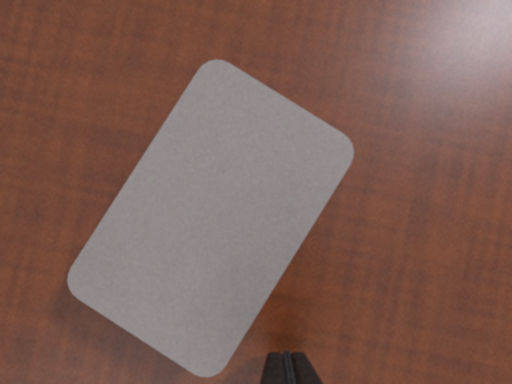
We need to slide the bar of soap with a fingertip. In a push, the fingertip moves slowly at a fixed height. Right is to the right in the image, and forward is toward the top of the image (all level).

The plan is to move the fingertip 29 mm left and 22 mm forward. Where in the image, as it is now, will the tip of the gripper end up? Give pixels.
(204, 297)

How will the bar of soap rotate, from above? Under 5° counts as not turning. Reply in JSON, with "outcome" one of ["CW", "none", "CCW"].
{"outcome": "CW"}
